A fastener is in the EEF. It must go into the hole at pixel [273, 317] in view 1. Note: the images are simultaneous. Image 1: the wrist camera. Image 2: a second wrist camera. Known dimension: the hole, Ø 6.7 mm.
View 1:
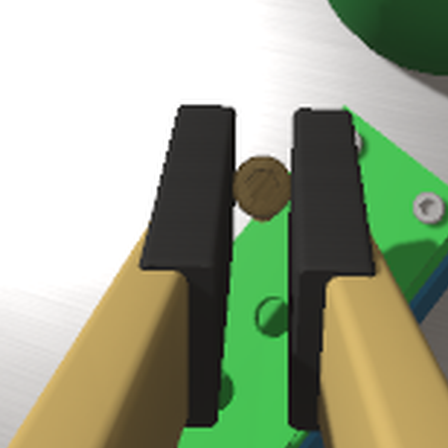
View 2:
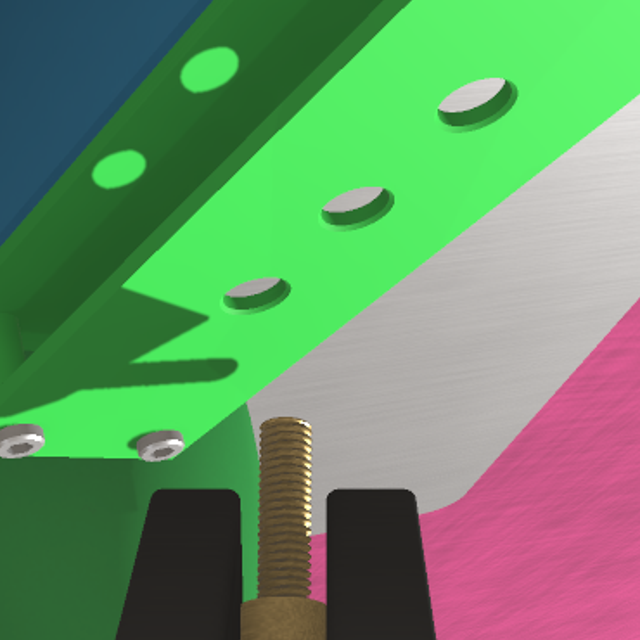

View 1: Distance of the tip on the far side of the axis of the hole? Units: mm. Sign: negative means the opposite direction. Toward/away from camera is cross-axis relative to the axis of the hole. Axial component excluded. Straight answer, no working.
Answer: +6.2
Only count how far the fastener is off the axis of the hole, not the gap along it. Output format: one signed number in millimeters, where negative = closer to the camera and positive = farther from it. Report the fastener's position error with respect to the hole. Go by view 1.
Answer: 6.2
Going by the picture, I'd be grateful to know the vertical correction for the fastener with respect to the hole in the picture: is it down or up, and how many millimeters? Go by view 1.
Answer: Down, 17.9 mm
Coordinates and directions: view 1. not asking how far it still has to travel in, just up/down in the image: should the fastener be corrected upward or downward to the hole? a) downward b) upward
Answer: a
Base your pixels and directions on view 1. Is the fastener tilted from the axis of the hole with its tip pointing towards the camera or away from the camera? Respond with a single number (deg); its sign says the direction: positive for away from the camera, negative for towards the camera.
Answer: +15
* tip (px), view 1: (262, 206)
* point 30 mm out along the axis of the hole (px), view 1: (222, 312)
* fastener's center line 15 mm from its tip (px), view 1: (262, 194)
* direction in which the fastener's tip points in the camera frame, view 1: [-0.02, 0.35, 0.94]
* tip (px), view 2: (285, 425)
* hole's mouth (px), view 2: (255, 296)
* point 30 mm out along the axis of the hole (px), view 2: (335, 576)
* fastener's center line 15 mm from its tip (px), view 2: (284, 555)
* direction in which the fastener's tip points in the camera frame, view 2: [0.00, -0.90, 0.44]
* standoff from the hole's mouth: 7.2 mm
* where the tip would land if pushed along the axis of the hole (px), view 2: (269, 369)
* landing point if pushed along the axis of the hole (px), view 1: (272, 211)
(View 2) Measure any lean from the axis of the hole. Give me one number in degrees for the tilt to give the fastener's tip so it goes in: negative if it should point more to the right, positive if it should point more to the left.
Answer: +15°
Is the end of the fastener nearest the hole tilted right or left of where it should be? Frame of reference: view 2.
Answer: right
